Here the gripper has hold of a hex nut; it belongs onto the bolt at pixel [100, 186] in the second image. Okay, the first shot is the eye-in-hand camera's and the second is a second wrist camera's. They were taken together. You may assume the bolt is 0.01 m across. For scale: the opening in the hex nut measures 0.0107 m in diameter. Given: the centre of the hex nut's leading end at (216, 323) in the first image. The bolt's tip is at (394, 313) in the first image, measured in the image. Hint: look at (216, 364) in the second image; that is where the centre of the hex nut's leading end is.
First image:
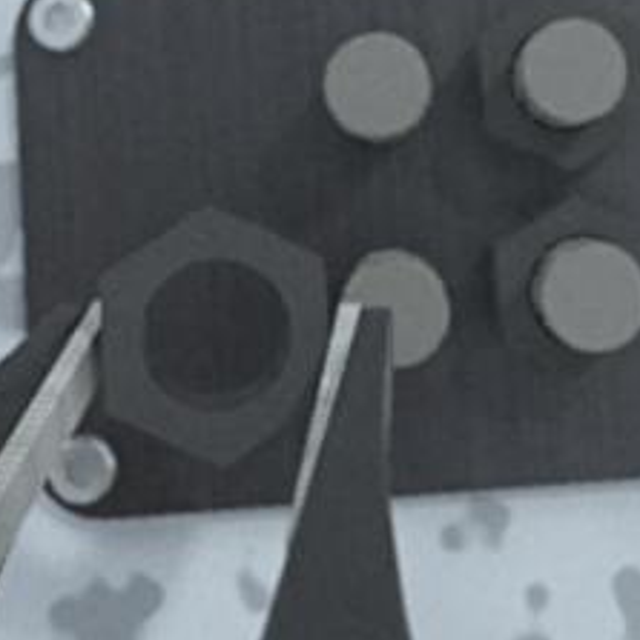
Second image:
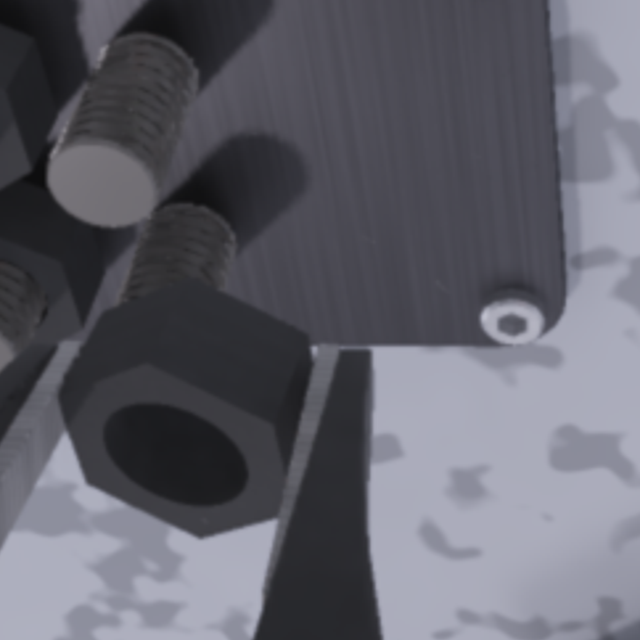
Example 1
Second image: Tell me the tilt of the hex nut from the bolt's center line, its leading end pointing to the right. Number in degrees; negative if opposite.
6

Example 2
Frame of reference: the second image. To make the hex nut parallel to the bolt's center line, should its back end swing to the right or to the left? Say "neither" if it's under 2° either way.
right

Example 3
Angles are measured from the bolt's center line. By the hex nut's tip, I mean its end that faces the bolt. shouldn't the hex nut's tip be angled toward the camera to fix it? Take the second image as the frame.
no

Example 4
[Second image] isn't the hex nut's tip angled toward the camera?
yes
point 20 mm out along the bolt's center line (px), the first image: (396, 340)
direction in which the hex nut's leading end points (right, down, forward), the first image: [-0.12, 0.14, 0.98]
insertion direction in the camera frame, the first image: [0.00, 0.13, 0.99]
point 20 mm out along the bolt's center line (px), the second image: (24, 363)
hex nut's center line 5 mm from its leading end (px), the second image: (192, 416)
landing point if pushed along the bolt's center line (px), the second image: (261, 203)
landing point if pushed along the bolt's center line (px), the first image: (240, 302)

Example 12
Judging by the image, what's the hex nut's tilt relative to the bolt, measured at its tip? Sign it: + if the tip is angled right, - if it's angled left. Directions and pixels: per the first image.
-7°

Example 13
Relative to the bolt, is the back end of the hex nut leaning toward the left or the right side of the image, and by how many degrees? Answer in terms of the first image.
Toward the right side, 7 degrees
